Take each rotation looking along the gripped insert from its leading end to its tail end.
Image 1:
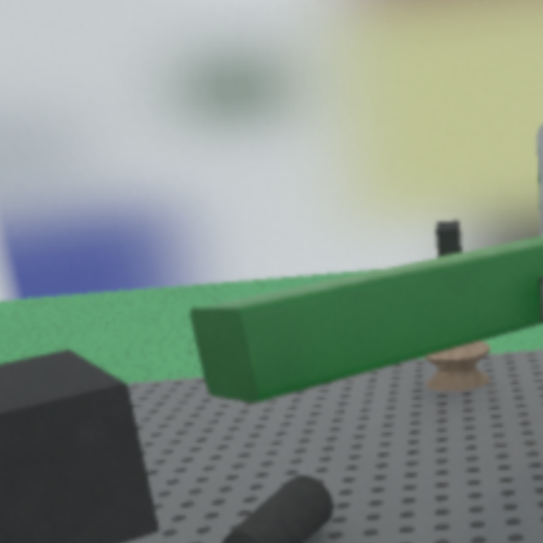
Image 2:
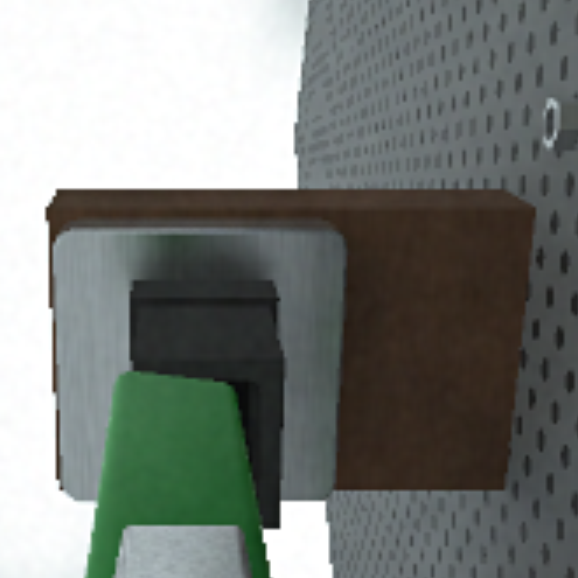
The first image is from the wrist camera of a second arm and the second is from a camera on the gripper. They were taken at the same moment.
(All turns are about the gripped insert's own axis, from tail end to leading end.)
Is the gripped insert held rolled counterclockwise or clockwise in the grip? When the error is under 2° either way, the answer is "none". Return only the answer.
Counterclockwise
